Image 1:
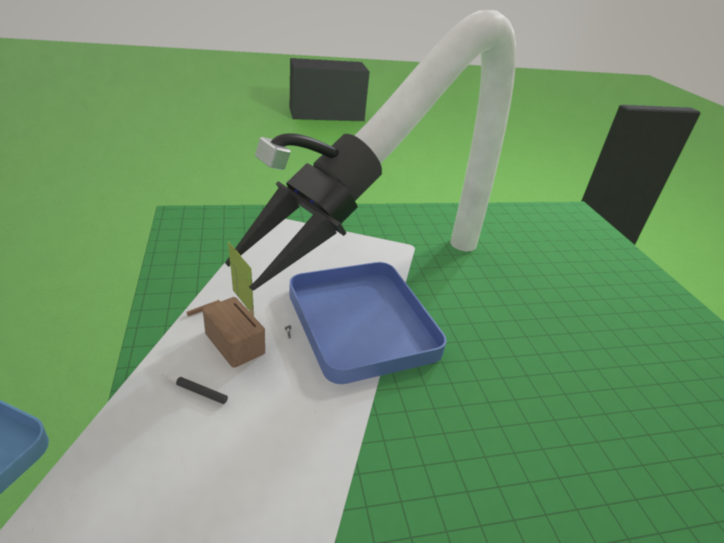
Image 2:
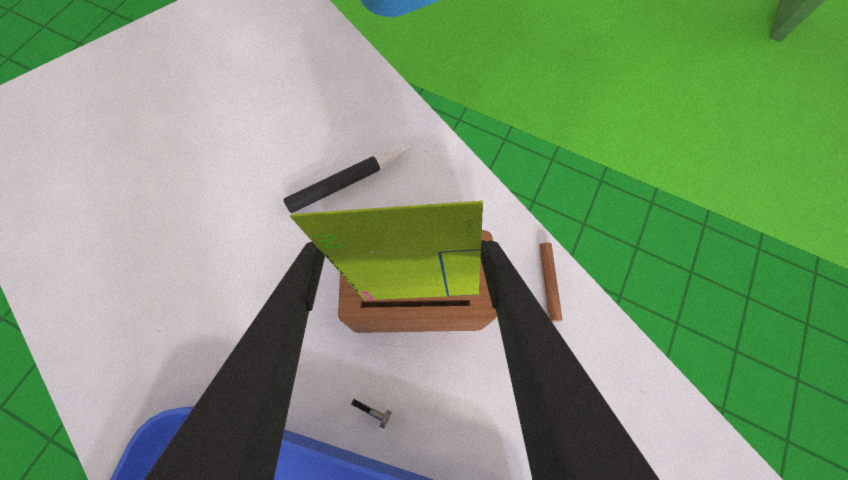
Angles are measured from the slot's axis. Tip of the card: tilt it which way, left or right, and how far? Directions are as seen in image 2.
8° to the left

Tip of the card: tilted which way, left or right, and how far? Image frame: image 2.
8° to the right

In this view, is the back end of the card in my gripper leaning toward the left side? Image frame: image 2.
Yes

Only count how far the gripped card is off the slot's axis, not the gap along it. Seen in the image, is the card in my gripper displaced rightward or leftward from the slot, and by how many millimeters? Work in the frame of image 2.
Rightward, 2.4 mm

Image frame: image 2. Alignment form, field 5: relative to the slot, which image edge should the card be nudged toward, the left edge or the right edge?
Left edge

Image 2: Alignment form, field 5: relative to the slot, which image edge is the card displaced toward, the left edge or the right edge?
Right edge

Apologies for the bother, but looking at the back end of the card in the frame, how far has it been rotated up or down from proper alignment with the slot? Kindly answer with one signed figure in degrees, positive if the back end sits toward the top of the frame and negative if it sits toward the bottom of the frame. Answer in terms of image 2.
+5°

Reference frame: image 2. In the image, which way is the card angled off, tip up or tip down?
Tip down
